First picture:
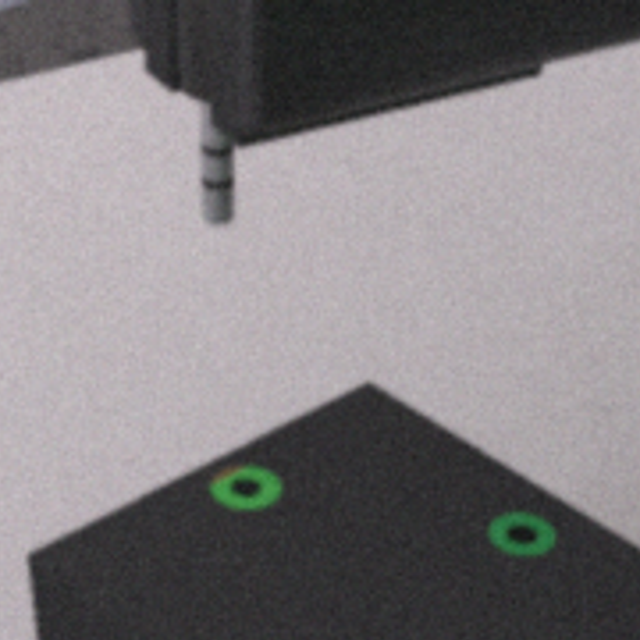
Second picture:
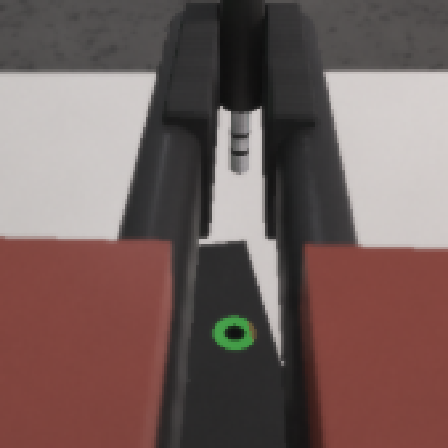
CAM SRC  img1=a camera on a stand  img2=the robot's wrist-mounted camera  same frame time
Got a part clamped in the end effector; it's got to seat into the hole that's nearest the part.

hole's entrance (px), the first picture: [246, 487]
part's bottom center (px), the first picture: [218, 220]
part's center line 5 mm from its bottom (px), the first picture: [217, 175]
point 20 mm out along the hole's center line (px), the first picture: [247, 343]
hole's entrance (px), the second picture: [234, 333]
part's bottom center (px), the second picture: [239, 170]
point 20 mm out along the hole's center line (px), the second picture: [236, 252]
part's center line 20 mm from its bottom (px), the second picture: [241, 71]
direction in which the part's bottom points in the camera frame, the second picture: [-0.01, 0.90, 0.43]
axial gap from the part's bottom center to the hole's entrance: 35.6 mm
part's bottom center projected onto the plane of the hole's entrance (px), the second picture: [235, 319]
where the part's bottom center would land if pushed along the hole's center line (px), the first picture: [220, 495]
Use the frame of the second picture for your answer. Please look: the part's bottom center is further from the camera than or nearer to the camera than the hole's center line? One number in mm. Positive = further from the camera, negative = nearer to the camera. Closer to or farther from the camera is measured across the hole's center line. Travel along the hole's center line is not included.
+3.6
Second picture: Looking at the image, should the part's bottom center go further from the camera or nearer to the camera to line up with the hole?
nearer
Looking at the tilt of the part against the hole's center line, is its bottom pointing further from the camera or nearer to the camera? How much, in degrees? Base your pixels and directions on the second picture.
0°
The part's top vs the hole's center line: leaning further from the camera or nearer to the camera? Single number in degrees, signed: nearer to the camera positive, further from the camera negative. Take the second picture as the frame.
0
